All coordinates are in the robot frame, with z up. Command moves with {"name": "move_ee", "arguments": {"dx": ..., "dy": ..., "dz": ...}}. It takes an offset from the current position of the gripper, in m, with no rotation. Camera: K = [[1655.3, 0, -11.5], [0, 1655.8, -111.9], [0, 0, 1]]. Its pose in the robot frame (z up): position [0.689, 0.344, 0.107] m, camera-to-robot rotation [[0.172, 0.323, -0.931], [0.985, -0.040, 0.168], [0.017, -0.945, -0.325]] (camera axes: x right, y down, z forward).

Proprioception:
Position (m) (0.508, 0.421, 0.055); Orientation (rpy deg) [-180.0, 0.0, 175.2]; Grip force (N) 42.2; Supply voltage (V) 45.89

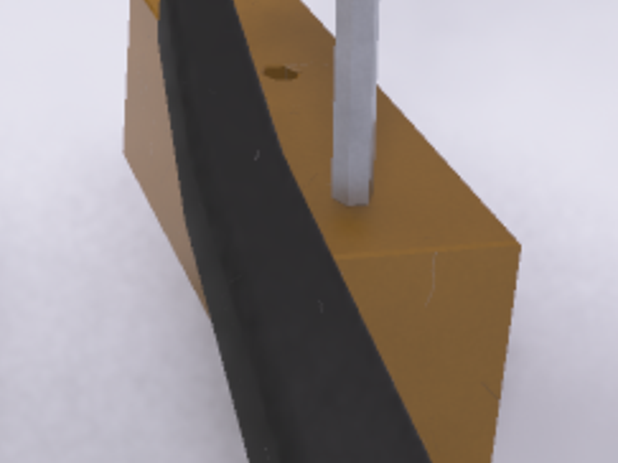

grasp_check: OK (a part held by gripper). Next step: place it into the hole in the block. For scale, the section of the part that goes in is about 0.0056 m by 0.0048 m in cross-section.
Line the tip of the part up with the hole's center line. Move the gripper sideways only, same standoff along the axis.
{"name": "move_ee", "arguments": {"dx": -0.042, "dy": 0.005, "dz": 0.000}}
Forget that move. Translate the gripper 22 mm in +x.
{"name": "move_ee", "arguments": {"dx": 0.022, "dy": 0.000, "dz": 0.000}}
